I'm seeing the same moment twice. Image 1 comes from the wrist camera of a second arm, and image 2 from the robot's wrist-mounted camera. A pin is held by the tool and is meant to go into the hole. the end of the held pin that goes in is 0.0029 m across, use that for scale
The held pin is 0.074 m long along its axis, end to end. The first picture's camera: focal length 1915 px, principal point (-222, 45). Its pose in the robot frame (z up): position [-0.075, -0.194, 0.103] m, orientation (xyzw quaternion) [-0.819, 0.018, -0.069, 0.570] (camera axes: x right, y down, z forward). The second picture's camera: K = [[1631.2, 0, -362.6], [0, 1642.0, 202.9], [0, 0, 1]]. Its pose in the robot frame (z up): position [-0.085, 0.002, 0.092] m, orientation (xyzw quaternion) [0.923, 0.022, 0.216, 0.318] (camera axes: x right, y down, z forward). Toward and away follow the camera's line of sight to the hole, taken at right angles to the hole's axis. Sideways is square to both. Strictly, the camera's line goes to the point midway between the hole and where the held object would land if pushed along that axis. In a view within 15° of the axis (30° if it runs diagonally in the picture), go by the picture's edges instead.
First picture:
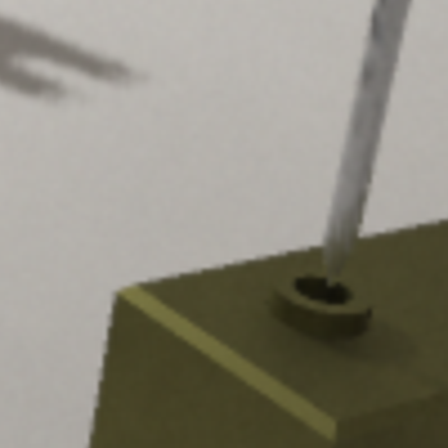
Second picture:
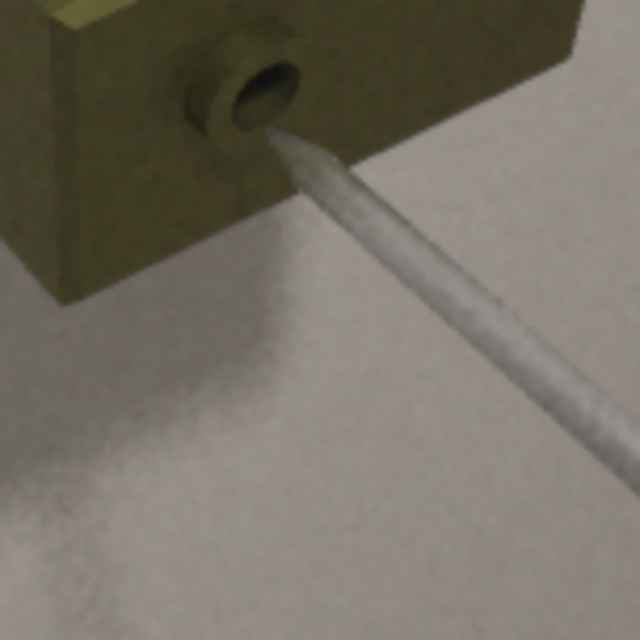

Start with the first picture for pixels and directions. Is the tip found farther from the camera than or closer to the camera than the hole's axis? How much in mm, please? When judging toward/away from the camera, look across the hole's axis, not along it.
Closer, 1.5 mm

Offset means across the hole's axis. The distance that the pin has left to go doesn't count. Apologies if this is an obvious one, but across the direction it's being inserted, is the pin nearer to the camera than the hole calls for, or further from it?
nearer

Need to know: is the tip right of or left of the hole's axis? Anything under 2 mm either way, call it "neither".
neither
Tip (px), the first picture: (330, 285)
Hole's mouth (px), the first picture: (322, 290)
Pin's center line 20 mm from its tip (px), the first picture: (375, 77)
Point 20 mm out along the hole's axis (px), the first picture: (366, 84)
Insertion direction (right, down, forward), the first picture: [-0.09, 0.94, 0.34]
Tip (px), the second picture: (266, 128)
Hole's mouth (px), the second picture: (265, 96)
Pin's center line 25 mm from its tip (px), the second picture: (563, 391)
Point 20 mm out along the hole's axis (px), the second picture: (495, 291)
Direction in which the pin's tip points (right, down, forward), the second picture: [-0.38, -0.60, 0.70]
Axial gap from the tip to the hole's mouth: 1.3 mm
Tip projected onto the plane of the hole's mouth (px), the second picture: (253, 117)
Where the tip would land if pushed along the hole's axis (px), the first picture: (327, 298)

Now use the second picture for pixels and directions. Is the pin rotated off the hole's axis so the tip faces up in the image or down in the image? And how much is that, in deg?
Up, 0.6 deg
